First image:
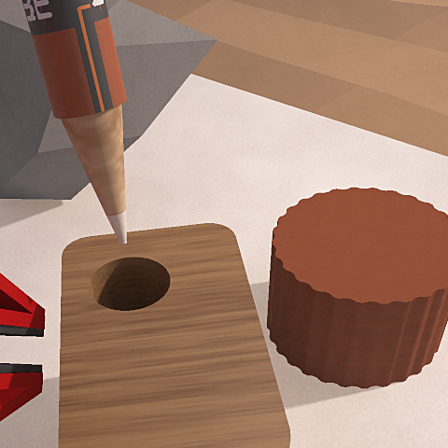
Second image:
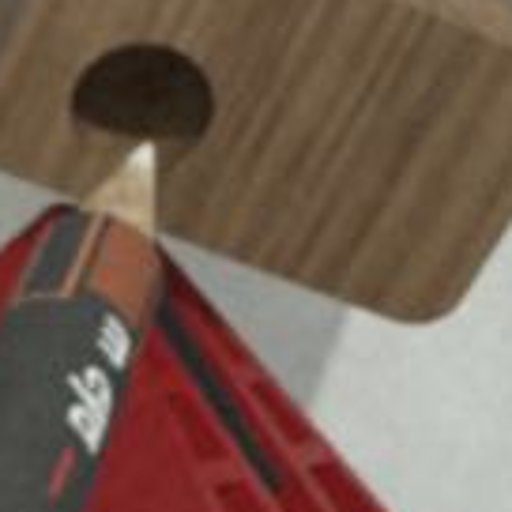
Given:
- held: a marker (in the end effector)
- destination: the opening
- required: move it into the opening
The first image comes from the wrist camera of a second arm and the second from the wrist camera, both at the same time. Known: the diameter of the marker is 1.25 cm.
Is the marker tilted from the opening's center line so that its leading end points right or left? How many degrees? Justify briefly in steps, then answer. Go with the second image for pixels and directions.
Leading end at [146, 149]
50 mm back along its center line: [31, 429]
If it were straight, that would be at [213, 452]
The difference has a component of 173.7 px left
At about 12.28 px/mm, that's 173.7 / 12.28 = 14.1 mm
Its back end leans asin(14.1 / 50) = 16° that way, so its leading end points right
Answer: 16° right
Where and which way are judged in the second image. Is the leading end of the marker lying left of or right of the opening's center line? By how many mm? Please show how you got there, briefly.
Leading end at [146, 149], opening at [141, 108]
Gap along the axis ≈ 9.3 mm
Pushed straight in, it lands at [137, 108]
Its miss has a component of 3.7 px left
Scale that way ≈ 9.14 px/mm
Offset = 3.7 / 9.14 = 0.4 mm
Answer: 0.4 mm left
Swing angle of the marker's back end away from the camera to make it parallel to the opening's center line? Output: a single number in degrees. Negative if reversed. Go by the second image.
5
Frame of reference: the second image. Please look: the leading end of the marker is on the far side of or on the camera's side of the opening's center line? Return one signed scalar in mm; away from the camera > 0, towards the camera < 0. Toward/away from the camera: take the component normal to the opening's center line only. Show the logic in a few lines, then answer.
The second image: leading end at [146, 149], opening at [141, 108]
The first image: leading end at [123, 243], opening at [129, 282]
Let g be the gap along the axis, d the offset away from the second image's camera, and s the offset to the right in the second image
s ≈ -0.4 mm
In the second image it looks 4.3 mm out along the axis: 0.48 g + 0.88 d = 4.3
In the first image it looks 7.4 mm out along the axis: 0.76 g - 0.37 d - 0.53 s = 7.4
Solving: g = 9.4 mm, d = -0.2 mm
Answer: -0.2
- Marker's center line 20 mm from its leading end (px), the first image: [96, 134]
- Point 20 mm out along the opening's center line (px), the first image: [117, 194]
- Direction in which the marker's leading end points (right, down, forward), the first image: [0.20, 0.84, 0.50]
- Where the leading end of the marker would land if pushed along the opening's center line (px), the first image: [128, 281]
